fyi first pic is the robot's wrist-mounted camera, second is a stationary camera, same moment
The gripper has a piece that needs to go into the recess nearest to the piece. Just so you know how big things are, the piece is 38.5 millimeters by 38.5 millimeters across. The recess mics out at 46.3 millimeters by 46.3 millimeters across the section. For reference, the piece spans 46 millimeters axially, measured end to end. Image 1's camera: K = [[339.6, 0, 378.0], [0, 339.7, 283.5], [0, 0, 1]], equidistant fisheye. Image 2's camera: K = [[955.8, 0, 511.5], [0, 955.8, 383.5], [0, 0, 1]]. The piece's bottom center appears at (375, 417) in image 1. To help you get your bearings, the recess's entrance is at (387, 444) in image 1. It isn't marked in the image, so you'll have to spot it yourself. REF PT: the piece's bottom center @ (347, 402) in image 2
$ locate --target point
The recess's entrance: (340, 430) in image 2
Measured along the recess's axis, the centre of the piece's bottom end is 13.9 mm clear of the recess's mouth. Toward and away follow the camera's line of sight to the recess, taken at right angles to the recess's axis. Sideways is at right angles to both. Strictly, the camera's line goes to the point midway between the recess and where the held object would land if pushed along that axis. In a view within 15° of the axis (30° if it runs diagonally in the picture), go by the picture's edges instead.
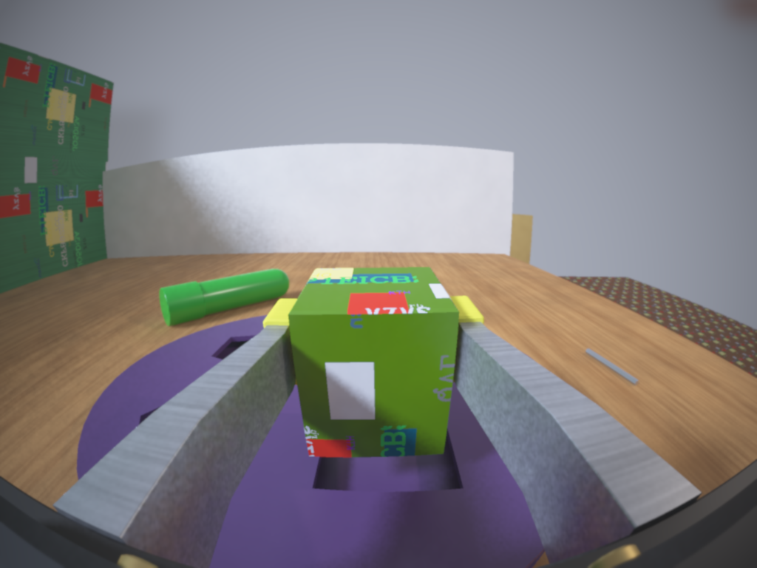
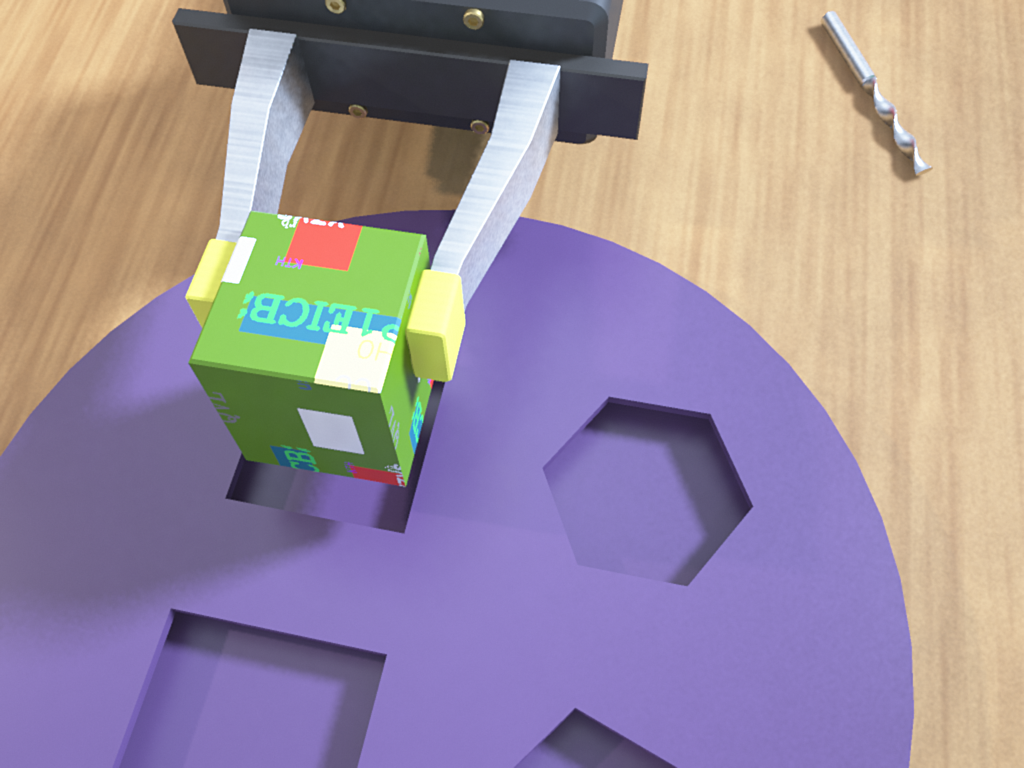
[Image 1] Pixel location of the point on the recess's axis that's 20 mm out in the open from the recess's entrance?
(388, 398)
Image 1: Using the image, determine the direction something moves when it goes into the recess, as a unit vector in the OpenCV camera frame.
[-0.01, 0.97, 0.24]
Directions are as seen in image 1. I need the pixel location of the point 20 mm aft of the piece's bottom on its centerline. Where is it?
(374, 366)
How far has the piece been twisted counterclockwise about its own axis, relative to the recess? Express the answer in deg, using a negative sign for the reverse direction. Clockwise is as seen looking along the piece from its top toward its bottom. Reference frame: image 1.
2
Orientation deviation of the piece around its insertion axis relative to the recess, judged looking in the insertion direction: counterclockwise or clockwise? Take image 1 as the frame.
counterclockwise
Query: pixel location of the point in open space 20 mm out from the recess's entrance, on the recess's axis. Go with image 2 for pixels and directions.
(323, 397)
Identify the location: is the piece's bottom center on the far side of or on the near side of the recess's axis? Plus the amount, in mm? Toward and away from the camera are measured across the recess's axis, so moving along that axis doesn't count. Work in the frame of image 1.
2 mm to the near side
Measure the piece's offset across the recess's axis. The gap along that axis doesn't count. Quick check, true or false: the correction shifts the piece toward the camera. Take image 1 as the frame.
False
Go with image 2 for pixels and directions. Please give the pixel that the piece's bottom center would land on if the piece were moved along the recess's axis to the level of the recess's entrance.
(358, 426)
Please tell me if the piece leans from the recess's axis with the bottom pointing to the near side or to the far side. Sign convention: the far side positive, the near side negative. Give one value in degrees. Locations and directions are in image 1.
4
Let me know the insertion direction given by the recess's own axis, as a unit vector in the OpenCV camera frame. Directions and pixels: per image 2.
[0.04, 0.44, 0.90]
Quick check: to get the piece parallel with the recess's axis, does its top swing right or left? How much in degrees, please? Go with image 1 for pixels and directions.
1 degree right
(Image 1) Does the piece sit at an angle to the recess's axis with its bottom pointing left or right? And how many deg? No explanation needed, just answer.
1 degree right
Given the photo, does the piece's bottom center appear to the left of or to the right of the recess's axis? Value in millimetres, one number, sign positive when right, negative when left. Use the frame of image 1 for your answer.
-4
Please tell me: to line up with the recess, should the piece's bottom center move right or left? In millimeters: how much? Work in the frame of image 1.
4 mm right
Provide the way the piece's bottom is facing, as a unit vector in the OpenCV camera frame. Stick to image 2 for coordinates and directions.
[0.01, 0.49, 0.87]
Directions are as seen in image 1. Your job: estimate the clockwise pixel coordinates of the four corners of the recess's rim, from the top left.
(330, 407), (441, 407), (463, 488), (312, 488)
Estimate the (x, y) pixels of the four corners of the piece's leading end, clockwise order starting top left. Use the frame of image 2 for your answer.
(296, 328), (438, 350), (403, 484), (250, 459)
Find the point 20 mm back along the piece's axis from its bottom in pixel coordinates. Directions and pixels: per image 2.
(333, 360)
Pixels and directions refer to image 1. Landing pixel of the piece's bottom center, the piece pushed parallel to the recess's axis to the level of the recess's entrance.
(375, 448)
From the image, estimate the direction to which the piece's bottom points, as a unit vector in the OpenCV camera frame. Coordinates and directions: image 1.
[0.01, 0.95, 0.30]
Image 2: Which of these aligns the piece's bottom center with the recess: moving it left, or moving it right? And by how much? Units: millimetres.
5 mm left
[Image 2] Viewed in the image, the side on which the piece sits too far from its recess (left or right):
Right
